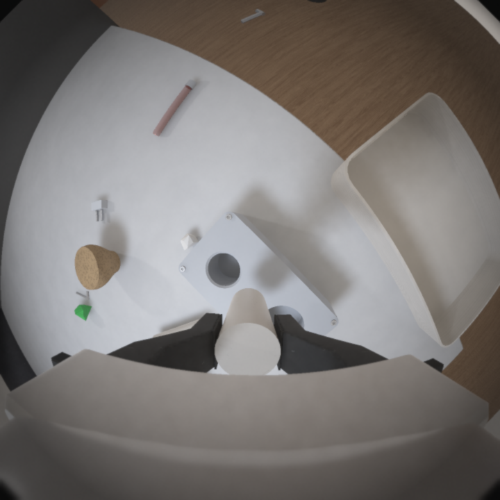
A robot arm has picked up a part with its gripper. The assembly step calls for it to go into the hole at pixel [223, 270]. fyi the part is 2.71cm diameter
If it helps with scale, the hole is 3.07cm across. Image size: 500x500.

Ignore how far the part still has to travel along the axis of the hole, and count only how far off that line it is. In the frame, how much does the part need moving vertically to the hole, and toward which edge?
21.0 mm, toward the top edge
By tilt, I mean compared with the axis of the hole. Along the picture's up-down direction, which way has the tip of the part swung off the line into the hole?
Downward
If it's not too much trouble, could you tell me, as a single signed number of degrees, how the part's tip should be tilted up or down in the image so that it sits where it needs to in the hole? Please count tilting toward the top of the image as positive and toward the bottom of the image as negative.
+8°
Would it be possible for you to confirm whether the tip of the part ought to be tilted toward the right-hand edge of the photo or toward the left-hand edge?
It ought to be tilted toward the right-hand edge.
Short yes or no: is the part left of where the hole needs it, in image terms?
No
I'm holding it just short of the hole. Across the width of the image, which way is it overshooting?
To the right.
